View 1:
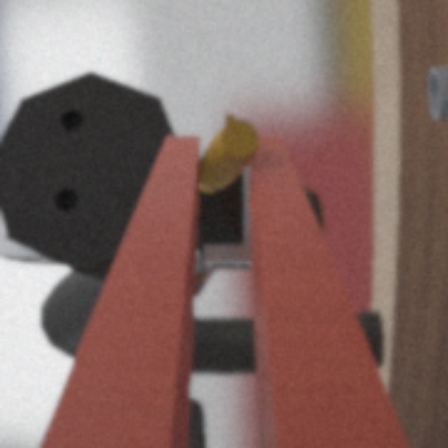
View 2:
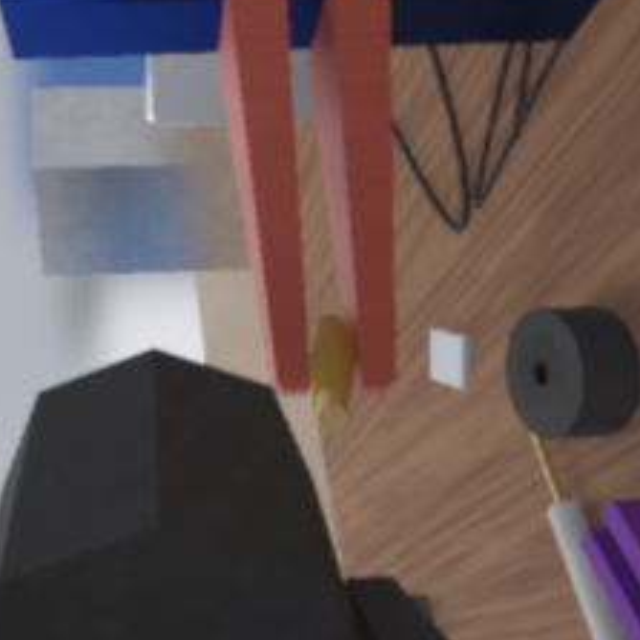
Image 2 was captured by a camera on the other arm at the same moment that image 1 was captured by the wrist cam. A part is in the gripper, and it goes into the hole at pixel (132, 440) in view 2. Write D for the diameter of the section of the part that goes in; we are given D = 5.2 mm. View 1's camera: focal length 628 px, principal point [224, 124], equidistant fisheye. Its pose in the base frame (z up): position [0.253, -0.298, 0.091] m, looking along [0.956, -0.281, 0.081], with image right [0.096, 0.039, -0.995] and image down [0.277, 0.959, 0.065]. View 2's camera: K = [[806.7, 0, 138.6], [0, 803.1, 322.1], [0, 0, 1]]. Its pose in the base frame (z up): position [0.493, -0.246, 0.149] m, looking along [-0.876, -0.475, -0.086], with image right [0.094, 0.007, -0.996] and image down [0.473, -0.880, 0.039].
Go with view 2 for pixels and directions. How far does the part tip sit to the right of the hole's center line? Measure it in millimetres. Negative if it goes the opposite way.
32.4
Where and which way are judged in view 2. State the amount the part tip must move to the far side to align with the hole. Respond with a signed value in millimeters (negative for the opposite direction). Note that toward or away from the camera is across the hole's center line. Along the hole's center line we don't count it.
-8.4
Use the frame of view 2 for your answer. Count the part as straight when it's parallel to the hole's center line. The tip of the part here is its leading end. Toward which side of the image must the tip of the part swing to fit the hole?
Right
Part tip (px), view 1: [208, 181]
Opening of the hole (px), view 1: [66, 199]
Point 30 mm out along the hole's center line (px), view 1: [28, 169]
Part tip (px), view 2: [332, 418]
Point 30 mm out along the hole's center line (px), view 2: [133, 348]
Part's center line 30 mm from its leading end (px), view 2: [329, 335]
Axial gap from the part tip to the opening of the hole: 9.0 mm
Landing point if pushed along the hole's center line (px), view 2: [344, 450]
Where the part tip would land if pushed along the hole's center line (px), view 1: [209, 189]
